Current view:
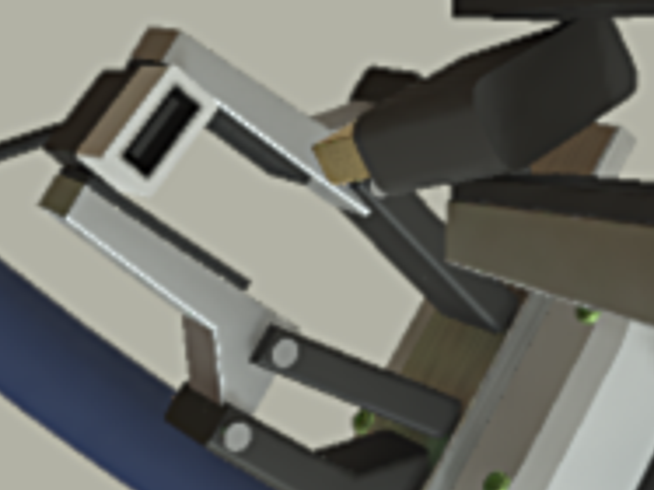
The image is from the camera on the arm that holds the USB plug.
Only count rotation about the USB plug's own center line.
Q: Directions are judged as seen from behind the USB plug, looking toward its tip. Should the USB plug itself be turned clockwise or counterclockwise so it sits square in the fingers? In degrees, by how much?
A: 25° clockwise
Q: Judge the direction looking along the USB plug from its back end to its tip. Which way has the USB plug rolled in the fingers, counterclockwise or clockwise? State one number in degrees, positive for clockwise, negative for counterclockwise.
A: -25
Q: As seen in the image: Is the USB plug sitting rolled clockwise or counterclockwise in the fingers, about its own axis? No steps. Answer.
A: Counterclockwise
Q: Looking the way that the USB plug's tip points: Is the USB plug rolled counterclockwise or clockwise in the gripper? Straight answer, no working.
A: Counterclockwise
